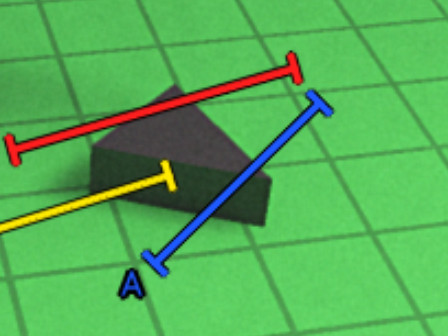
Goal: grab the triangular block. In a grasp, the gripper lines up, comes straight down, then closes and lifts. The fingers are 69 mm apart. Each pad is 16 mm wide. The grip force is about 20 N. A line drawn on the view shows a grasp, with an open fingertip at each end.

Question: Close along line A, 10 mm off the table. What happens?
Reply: It's held firmly, and lifts cleanly.
